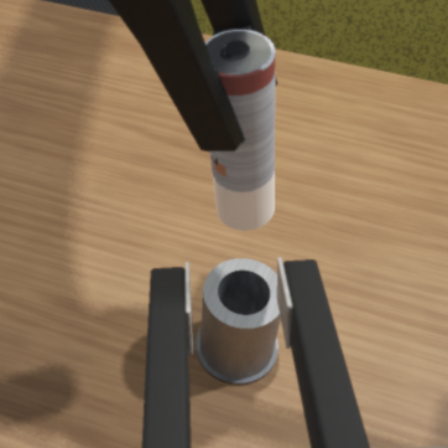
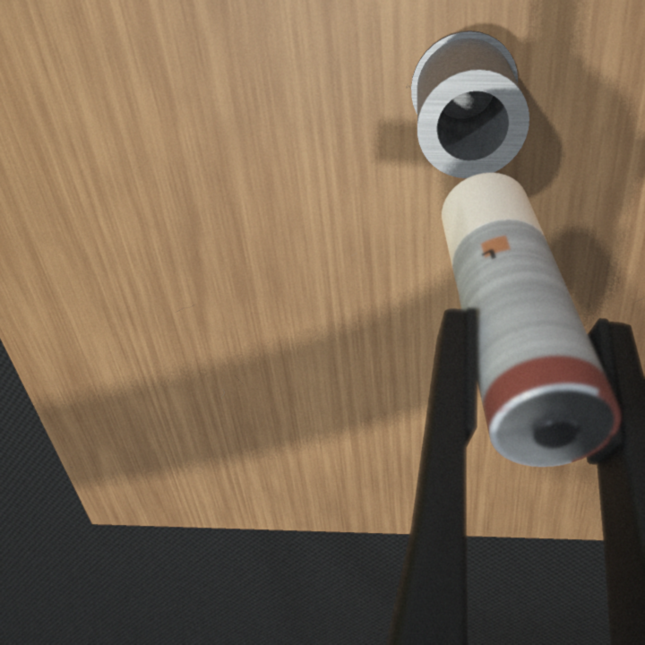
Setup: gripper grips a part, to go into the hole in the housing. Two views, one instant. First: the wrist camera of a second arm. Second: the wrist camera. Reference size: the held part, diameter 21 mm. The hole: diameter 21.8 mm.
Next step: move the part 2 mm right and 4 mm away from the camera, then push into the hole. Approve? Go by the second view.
Not yet. That move goes the wrong way. Tilt the part's back end 3.3° left and 6.3° toward the camera, pivoting on its tip. Move the part 2 mm right and 4 mm toward the camera. Then slide it straight in.
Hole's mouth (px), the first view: (244, 291)
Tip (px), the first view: (245, 207)
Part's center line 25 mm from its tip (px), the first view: (242, 160)
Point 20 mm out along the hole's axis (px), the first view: (248, 263)
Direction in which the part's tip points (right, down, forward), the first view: [0.08, 0.67, 0.74]
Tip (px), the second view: (484, 210)
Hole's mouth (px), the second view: (472, 126)
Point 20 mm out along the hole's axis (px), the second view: (477, 150)
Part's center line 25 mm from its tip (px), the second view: (503, 269)
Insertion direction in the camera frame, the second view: [0.12, -0.58, 0.81]
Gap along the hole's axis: 51 mm
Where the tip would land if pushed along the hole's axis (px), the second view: (469, 139)
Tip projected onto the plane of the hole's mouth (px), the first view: (235, 287)

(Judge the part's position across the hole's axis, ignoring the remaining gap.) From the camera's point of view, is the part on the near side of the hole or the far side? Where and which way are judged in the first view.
The far side.

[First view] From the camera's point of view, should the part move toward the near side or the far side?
Toward the near side.
